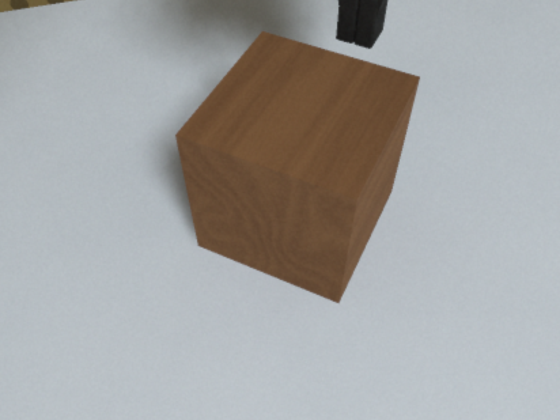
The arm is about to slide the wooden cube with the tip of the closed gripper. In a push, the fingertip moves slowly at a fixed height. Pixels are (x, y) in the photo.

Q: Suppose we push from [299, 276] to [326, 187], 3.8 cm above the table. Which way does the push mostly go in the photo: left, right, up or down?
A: up

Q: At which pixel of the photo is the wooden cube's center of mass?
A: [300, 167]

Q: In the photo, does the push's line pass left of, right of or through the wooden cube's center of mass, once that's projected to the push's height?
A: Right of it

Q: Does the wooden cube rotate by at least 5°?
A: Yes.
